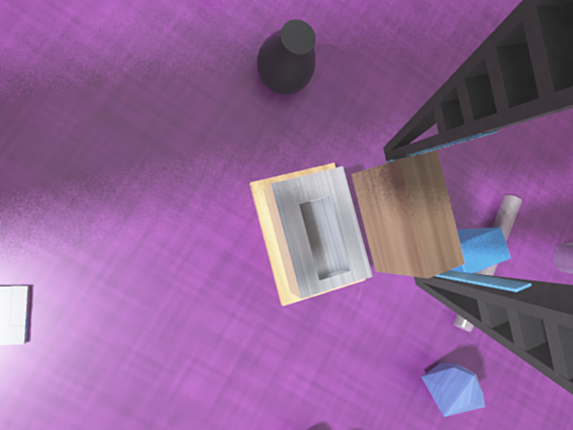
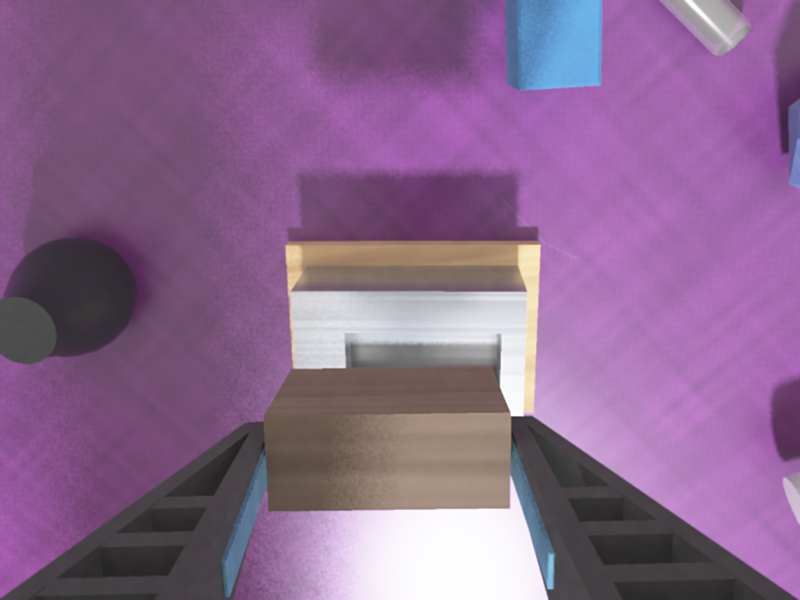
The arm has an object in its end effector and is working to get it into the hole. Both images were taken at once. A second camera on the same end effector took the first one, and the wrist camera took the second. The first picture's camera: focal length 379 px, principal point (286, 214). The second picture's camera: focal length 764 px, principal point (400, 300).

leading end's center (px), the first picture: (380, 217)
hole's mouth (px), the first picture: (324, 237)
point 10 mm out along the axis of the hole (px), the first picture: (332, 237)
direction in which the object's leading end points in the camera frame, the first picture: [-0.36, 0.06, 0.93]
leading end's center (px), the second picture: (391, 406)
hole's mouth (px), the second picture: (422, 364)
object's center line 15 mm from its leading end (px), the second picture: (389, 437)
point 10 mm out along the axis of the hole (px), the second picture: (421, 382)
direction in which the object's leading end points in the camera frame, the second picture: [0.01, -0.17, 0.99]
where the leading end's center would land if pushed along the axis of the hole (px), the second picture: (403, 327)
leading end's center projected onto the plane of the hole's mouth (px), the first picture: (340, 223)
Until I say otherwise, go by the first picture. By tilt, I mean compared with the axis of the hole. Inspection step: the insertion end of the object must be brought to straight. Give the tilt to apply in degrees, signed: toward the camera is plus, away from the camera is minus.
-8°
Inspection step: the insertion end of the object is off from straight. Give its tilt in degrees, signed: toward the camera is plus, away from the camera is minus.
8°
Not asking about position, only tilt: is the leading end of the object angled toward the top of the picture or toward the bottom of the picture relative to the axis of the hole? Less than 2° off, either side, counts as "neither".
neither
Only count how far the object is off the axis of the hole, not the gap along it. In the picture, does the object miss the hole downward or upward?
It misses upward in the picture.
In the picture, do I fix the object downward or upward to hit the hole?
Fix it downward in the picture.
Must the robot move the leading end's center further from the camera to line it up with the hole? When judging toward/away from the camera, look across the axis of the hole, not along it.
no
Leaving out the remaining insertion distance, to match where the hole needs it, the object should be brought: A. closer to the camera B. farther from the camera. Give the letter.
A
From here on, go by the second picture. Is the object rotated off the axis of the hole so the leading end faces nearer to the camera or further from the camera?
further
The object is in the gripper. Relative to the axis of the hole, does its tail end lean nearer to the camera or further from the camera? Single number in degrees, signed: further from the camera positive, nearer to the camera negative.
-8
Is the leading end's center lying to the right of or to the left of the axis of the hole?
left
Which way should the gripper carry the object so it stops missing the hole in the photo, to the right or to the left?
It should carry it to the right.
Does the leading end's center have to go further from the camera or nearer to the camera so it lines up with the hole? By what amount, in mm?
further, 8 mm
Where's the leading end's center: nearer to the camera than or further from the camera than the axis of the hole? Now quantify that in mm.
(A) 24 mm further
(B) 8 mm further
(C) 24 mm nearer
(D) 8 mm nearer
D
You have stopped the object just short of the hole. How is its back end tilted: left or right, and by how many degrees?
Right, 2°
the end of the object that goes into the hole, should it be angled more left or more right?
right
